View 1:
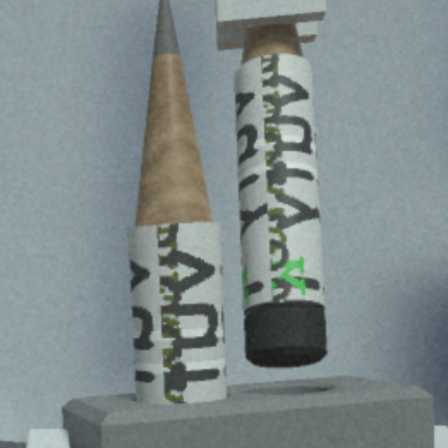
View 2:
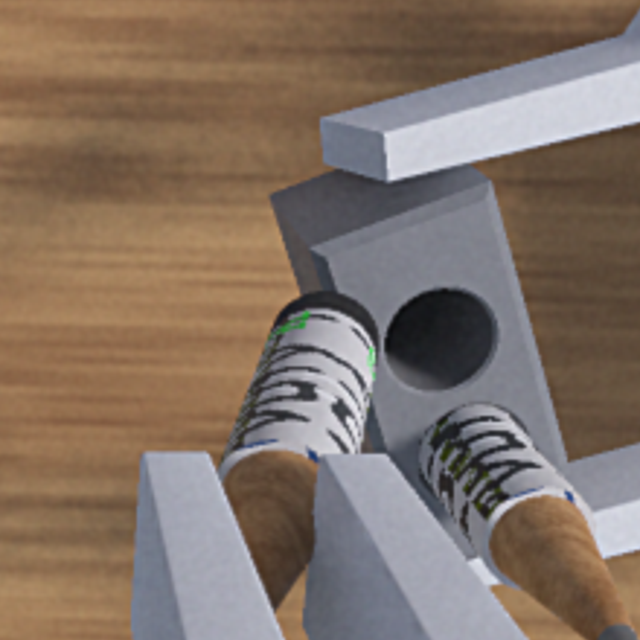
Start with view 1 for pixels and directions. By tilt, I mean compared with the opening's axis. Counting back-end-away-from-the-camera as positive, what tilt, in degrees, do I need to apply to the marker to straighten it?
-17 degrees

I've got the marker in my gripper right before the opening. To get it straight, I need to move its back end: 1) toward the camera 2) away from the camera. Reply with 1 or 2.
1

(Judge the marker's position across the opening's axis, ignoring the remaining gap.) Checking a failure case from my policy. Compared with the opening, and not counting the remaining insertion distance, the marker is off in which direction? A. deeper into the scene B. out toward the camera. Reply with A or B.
A

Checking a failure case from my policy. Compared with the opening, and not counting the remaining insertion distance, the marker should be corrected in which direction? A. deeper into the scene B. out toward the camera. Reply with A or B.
B
